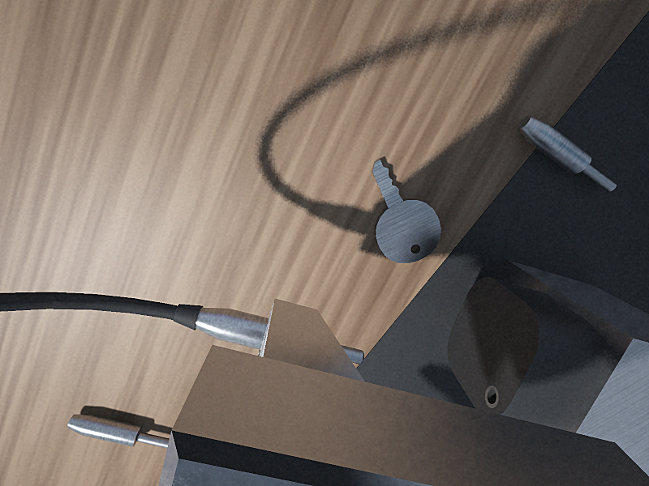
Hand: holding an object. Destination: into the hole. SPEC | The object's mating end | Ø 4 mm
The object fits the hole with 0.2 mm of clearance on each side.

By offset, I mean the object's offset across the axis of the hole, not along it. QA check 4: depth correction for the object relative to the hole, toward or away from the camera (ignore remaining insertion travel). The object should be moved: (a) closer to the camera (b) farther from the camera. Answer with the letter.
b

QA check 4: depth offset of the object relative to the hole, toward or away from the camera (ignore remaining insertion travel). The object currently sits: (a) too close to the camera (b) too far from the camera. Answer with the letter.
a

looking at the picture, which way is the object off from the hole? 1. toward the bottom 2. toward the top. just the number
2

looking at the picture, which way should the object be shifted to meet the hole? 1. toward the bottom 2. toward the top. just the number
1
